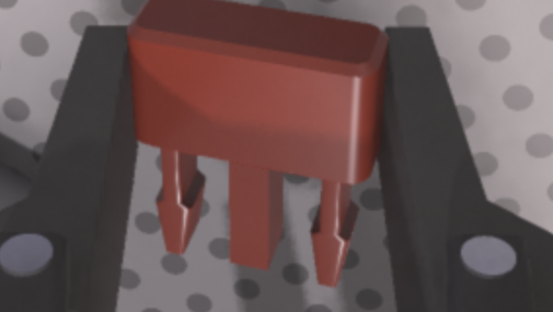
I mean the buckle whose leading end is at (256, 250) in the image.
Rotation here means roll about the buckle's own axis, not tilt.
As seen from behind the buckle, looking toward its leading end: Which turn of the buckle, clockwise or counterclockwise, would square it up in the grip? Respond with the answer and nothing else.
counterclockwise
